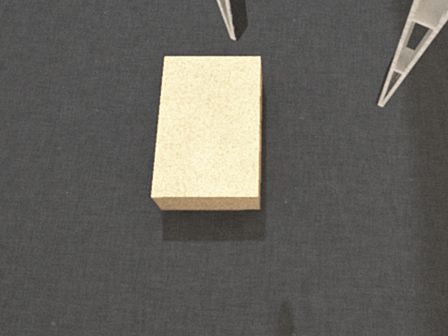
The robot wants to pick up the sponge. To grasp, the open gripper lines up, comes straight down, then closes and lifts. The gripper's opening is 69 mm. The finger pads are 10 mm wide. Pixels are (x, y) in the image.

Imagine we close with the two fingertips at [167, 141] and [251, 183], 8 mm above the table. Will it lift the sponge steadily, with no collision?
No
